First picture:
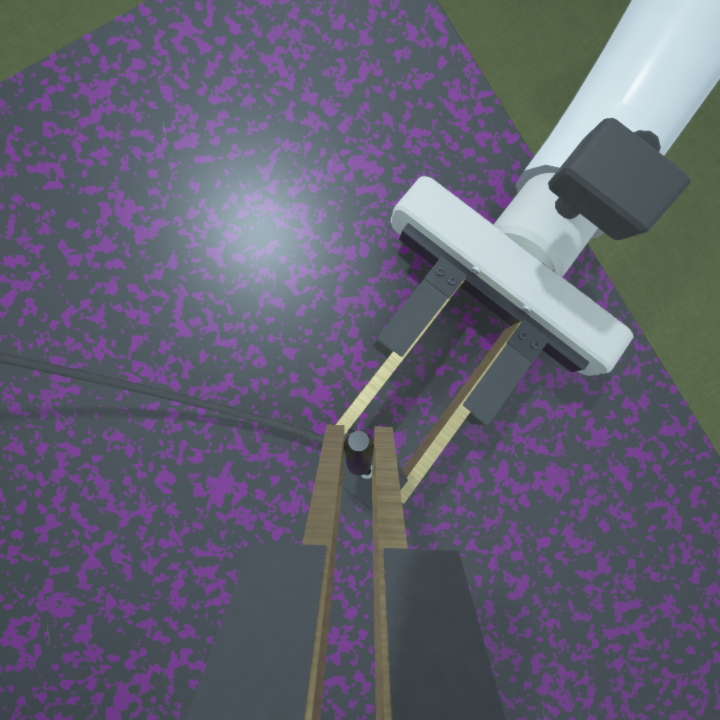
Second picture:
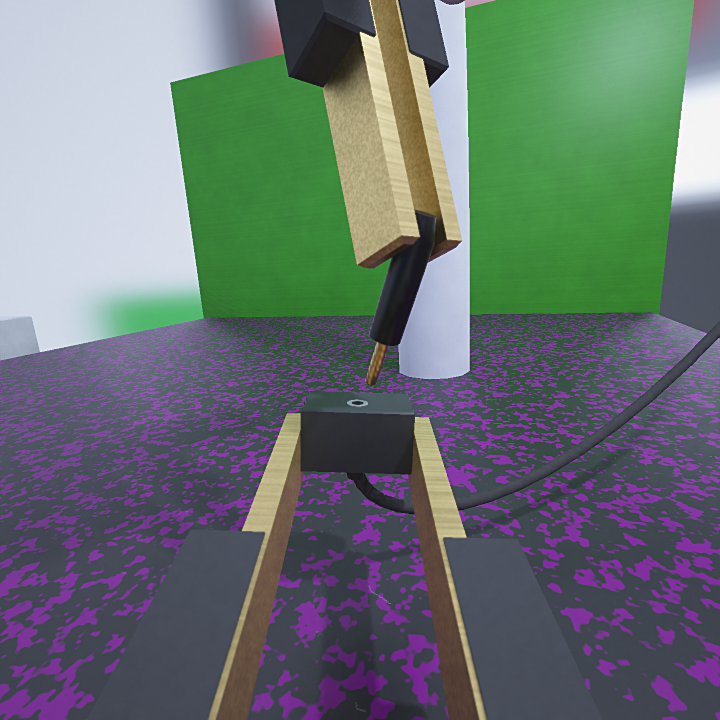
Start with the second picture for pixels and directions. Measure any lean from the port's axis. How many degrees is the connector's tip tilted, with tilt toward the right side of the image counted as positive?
-13°
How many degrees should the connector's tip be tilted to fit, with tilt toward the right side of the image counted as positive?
13°
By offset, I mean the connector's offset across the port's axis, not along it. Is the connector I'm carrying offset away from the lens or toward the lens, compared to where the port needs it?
It's offset away from the lens.
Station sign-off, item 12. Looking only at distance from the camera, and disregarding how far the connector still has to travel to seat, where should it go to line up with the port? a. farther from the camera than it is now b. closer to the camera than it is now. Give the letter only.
b
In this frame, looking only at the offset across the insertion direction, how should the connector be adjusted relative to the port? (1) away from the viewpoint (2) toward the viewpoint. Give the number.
2
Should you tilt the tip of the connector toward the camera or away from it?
toward
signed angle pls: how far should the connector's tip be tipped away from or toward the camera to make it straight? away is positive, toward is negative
-17°
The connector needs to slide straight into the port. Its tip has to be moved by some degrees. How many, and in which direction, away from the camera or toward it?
17 degrees, toward the camera.
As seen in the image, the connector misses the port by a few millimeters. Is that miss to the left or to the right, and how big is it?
To the right, 4.1 mm
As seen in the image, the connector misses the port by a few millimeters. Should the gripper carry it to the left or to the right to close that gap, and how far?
To the left, 4.1 mm
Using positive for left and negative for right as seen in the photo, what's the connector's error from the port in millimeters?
-4.1 mm
